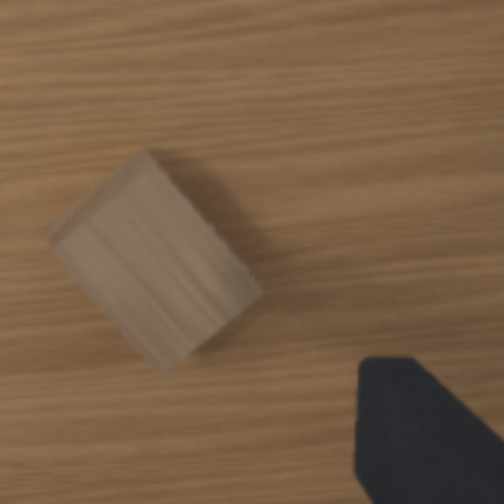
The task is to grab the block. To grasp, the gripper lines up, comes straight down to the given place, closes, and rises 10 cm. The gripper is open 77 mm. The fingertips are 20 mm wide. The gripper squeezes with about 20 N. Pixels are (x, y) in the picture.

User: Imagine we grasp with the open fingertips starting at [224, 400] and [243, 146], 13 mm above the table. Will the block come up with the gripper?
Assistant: No.
